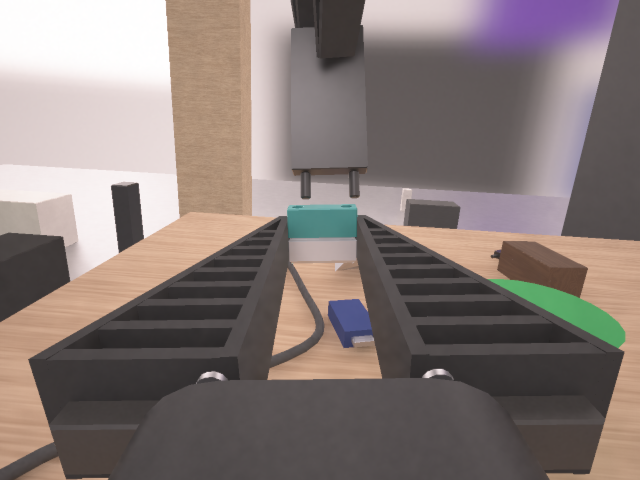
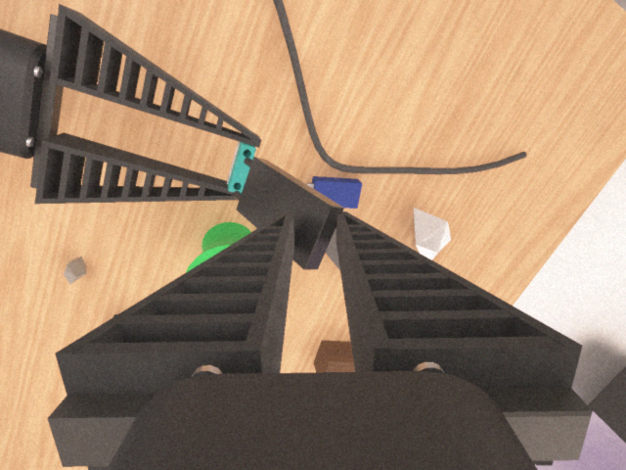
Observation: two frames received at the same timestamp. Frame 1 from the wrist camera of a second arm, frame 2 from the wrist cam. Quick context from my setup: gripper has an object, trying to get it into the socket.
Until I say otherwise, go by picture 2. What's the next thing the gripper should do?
Swing the object's back end 21 degrees left and 14 degrees to the near side, pivoting on its tip. Twist it 2 degrees counterclockwise, as seen from its back end. Move the object 2 mm right and 3 mm to the near side. Then guide it straight in.

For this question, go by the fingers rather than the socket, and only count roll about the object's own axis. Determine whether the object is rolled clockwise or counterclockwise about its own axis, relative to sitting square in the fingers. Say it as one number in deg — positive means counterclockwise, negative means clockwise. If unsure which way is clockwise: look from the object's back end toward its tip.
-29

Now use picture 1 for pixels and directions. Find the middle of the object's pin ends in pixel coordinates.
[330, 198]

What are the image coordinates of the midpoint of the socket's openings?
[322, 206]

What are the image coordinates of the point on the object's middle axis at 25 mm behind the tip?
[329, 140]

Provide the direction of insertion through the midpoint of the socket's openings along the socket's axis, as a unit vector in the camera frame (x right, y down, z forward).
[0.02, 0.96, 0.29]

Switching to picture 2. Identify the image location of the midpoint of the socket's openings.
[242, 170]

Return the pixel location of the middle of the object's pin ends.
[241, 177]

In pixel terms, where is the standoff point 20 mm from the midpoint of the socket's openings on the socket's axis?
[245, 179]

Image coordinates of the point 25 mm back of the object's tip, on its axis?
[264, 194]

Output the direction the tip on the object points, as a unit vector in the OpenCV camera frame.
[-0.61, -0.45, 0.65]

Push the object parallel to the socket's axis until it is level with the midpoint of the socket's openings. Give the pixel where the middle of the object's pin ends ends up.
[240, 175]

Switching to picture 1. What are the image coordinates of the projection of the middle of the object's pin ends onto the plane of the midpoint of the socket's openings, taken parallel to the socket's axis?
[330, 206]
